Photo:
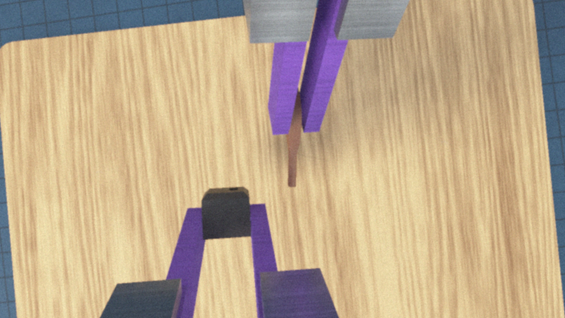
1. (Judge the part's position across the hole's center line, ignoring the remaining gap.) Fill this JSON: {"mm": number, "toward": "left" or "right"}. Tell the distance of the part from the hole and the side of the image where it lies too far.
{"mm": 24.6, "toward": "right"}
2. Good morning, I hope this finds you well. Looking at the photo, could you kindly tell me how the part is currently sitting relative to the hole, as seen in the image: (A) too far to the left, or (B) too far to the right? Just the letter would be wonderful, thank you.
B
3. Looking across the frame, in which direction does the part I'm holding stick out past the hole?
To the right.
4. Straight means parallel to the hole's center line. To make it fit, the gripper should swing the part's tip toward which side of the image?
Right
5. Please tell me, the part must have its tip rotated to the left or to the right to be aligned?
To the right.
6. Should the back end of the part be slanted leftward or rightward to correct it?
It should be slanted leftward.
